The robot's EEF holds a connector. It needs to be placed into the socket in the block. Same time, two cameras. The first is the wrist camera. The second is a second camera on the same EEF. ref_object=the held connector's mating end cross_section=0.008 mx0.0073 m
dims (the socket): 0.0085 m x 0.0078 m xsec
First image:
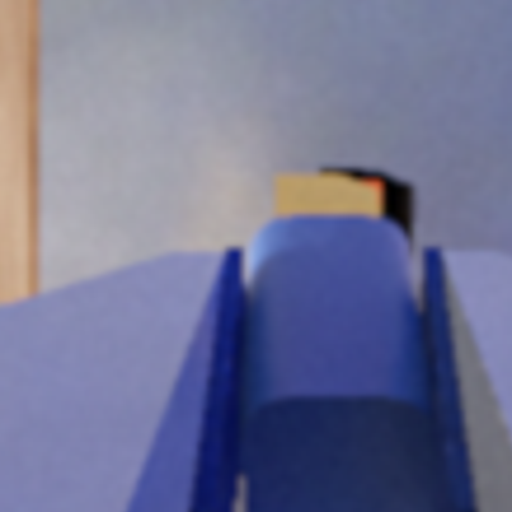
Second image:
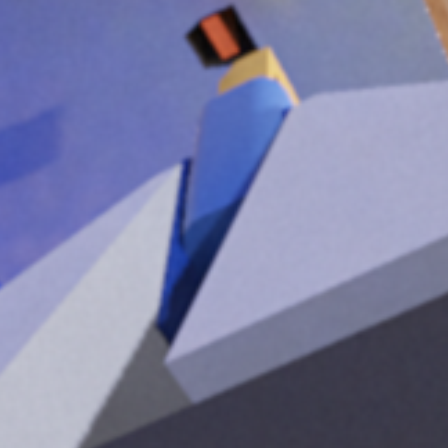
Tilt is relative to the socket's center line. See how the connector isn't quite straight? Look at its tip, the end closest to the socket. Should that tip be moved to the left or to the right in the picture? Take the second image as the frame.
Left
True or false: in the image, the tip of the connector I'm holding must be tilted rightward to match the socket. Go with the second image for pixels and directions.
False
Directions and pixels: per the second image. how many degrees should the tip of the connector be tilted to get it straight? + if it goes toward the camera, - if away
+15°
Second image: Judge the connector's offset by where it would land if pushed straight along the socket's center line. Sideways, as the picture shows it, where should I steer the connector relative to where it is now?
Further left
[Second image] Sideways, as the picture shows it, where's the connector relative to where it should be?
Too far right
